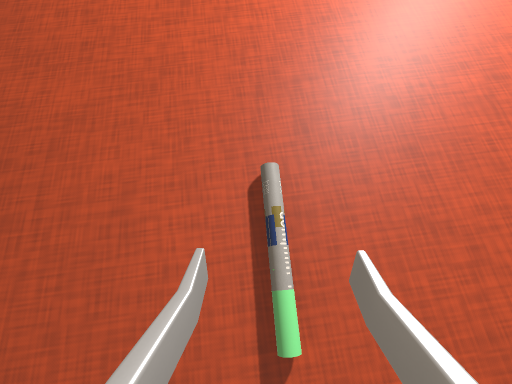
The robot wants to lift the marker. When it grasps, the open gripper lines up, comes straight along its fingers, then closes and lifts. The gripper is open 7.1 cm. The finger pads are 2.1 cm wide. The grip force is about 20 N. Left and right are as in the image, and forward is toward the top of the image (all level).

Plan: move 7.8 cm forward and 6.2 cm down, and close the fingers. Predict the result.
It's held firmly, and lifts cleanly.

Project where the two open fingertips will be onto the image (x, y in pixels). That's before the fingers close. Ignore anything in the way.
[227, 172] and [312, 173]
